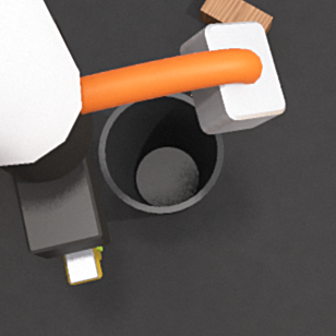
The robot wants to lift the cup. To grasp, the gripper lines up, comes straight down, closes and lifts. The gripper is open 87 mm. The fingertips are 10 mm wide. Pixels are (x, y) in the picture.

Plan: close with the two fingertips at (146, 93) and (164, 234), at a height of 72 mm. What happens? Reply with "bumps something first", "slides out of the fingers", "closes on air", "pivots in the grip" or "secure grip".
secure grip
